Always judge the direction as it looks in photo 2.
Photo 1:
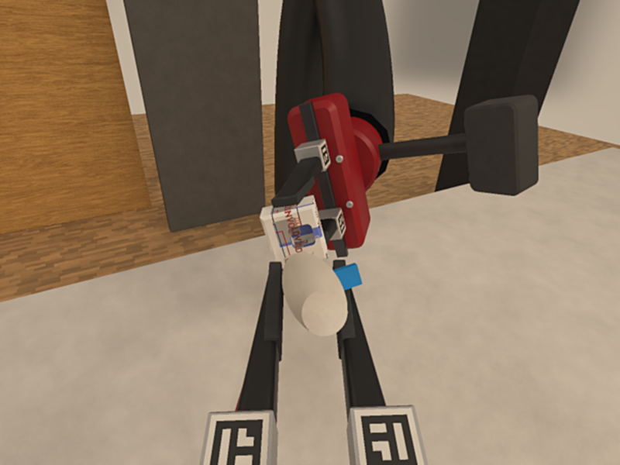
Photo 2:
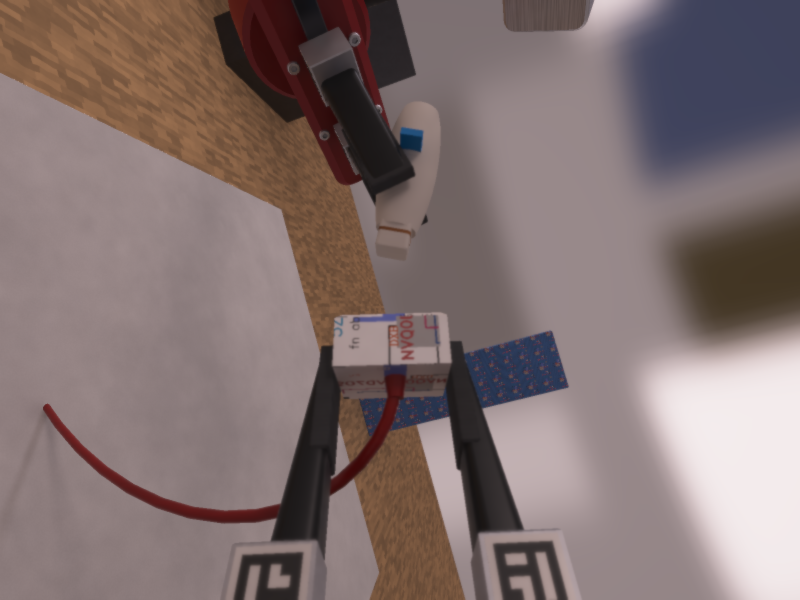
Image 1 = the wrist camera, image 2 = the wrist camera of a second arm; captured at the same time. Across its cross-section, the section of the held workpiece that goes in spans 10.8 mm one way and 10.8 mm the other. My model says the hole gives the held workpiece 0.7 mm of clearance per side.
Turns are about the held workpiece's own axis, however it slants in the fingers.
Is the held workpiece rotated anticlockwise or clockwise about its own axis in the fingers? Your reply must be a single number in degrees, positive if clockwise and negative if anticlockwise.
+15
